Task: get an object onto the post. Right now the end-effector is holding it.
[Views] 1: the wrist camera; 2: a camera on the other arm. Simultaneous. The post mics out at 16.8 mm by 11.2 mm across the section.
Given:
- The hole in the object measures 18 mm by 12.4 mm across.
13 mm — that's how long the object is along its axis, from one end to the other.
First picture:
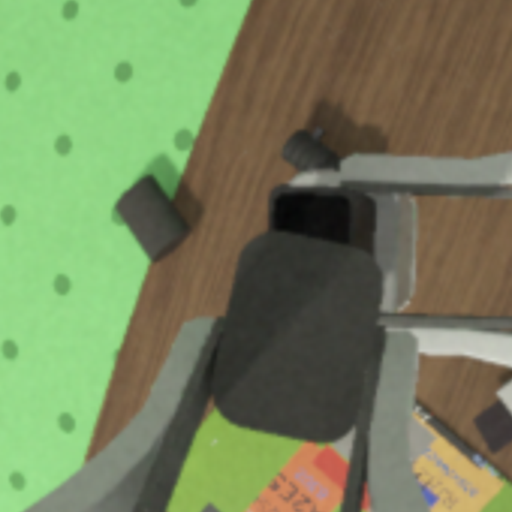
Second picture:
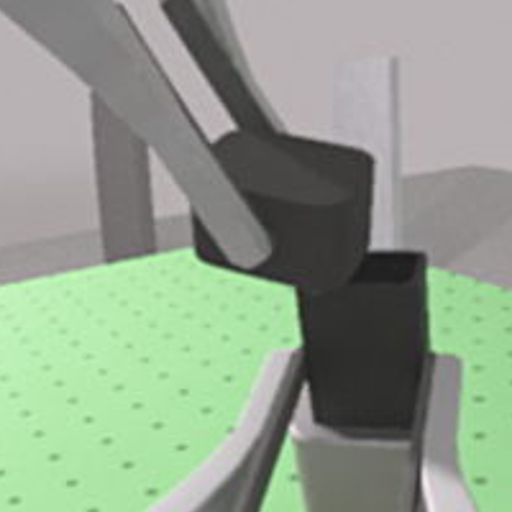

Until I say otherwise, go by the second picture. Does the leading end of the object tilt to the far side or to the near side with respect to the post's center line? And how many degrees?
11 degrees to the far side
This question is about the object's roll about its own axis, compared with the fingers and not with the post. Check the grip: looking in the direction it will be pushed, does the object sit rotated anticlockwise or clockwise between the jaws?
It sits rotated clockwise between the jaws.
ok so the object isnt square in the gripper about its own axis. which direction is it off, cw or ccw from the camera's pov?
cw
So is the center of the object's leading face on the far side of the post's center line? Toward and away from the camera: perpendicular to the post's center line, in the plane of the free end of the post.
yes
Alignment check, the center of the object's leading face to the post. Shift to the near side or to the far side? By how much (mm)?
3 mm to the near side
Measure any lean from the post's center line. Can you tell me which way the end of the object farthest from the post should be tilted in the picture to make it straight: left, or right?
Left
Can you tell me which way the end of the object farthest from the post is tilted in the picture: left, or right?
Right
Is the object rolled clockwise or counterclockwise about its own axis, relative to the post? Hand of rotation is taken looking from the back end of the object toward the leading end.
clockwise
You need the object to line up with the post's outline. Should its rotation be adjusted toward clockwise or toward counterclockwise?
It should be adjusted toward counterclockwise.
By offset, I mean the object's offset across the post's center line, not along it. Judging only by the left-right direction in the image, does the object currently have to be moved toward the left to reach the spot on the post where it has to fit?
No
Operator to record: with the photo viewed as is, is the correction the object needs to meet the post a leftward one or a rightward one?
Rightward
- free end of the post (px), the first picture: (309, 252)
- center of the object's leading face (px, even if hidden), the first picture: (301, 339)
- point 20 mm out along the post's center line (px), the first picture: (274, 255)
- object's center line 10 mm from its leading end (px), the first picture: (298, 338)
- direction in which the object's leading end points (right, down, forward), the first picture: [-0.14, 0.22, 0.96]
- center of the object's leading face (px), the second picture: (282, 247)
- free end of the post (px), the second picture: (361, 266)
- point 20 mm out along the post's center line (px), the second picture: (351, 120)
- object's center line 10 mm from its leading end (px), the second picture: (282, 181)
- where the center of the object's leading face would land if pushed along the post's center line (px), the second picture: (284, 264)
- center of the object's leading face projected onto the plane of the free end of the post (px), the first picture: (305, 337)
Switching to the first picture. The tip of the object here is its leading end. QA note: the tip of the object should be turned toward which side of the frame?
Right
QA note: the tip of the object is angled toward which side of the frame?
Left
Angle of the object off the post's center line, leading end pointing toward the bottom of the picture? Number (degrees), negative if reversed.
7
